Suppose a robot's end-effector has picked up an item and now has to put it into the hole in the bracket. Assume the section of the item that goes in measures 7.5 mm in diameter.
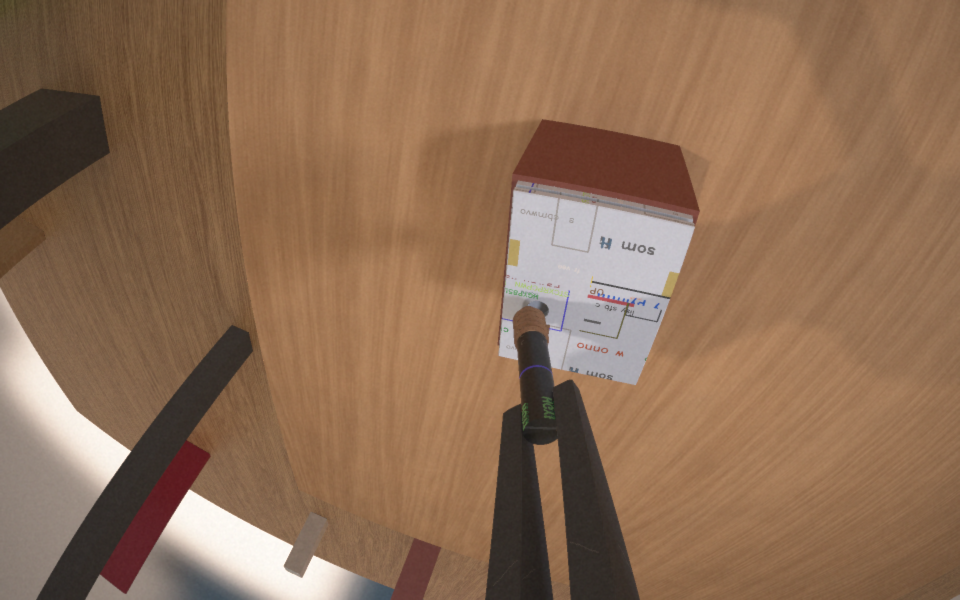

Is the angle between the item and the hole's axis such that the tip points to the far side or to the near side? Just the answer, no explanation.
far side

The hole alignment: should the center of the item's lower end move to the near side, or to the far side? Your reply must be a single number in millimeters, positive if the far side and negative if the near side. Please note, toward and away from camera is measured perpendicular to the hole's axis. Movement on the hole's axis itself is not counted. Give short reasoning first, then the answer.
Tip at (528, 313), hole at (537, 309)
Gap along the axis ≈ 4.0 mm
Pushed straight in, it lands at (530, 307)
Its miss has a component of 0.1 px to the near side
Scale that way ≈ 1.95 px/mm
Offset = 0.1 / 1.95 = 0.1 mm
Answer: 0.1

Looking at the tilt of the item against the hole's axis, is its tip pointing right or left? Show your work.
Tip at (528, 313)
50 mm back along its center line: (538, 400)
If it were straight, that would be at (496, 416)
The difference has a component of 35.0 px right
At about 3.3 px/mm, that's 35.0 / 3.3 = 10.6 mm
Its rear end leans asin(10.6 / 50) = 12° that way, so its tip points left
Answer: left

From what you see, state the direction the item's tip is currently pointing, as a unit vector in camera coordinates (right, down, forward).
[0.02, -0.50, 0.86]

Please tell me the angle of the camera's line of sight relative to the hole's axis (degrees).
41°

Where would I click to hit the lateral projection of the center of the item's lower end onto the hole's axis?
(535, 316)

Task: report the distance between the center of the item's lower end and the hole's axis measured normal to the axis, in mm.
3.2 mm
